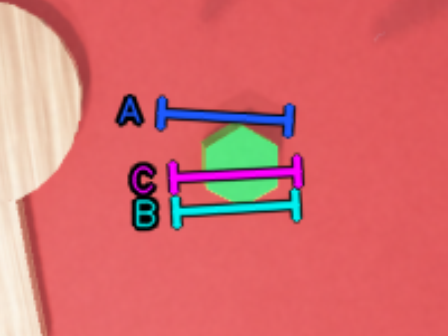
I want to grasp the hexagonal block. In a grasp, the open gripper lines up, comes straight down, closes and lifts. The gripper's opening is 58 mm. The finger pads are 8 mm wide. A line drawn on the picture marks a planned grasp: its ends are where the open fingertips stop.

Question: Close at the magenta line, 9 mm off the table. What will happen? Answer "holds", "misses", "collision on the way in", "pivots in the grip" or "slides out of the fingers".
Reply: holds
